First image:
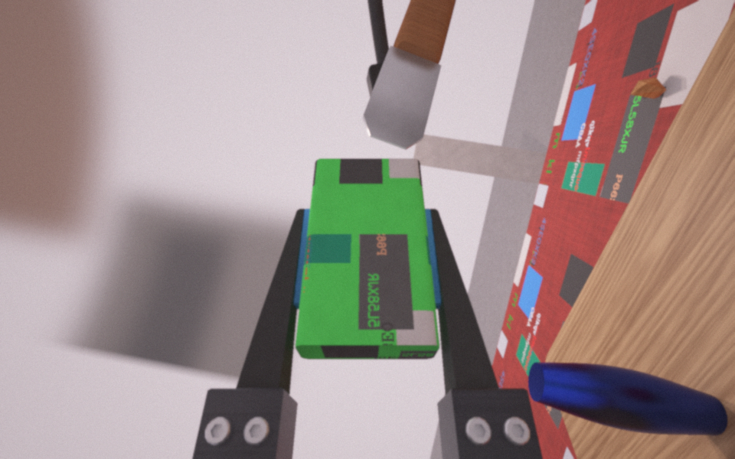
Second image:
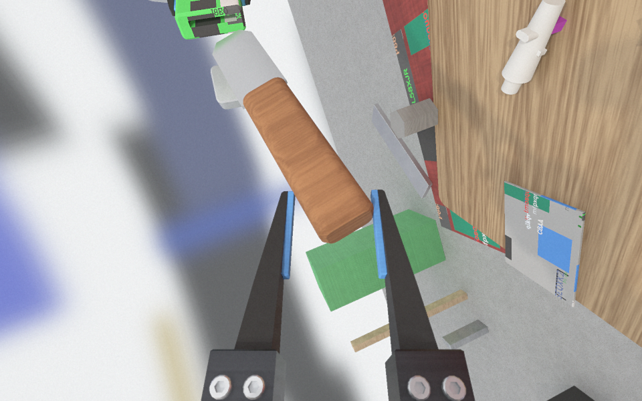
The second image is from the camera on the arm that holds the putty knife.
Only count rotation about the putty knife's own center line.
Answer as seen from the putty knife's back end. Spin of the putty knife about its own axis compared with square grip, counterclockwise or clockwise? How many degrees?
counterclockwise, 13°

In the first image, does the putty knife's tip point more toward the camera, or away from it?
toward
